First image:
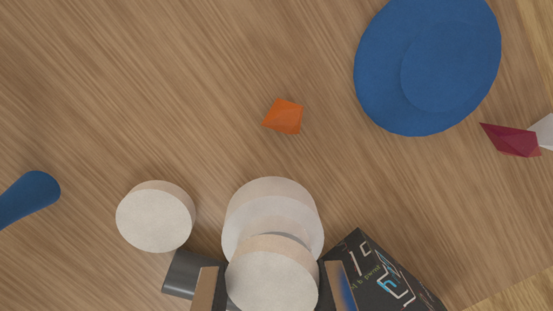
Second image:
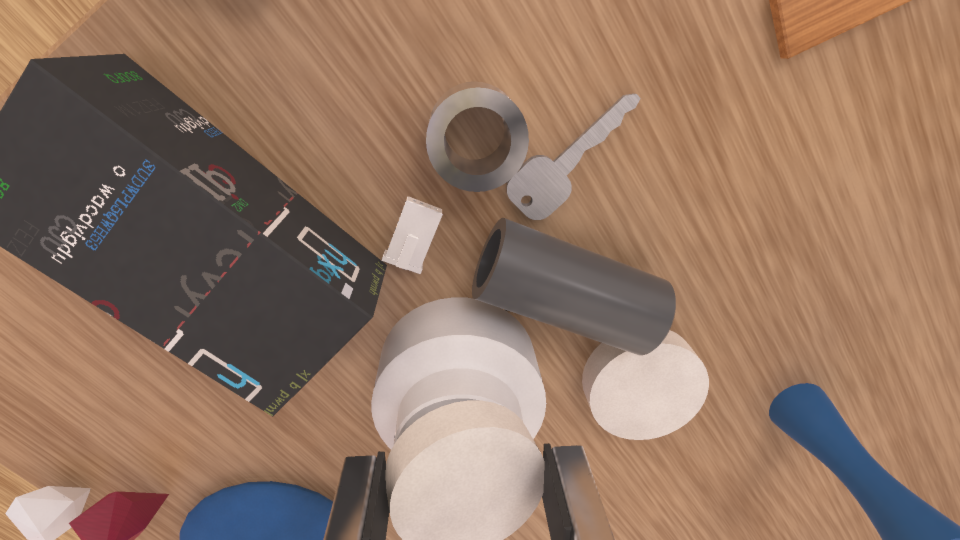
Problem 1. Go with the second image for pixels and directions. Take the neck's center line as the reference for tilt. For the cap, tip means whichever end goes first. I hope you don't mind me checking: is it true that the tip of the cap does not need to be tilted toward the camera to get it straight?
No
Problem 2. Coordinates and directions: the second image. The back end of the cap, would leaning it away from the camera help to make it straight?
Yes
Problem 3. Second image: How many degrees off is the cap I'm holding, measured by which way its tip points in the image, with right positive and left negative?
-13°
